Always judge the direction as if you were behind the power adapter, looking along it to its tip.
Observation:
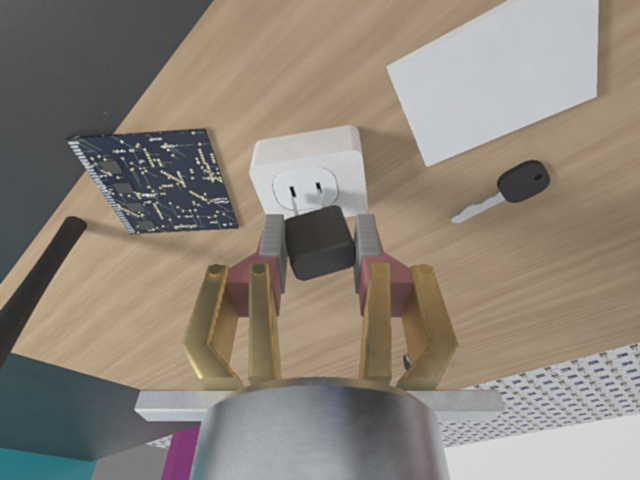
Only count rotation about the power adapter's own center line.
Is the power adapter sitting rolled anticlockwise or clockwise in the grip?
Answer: anticlockwise
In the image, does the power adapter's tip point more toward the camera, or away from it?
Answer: away
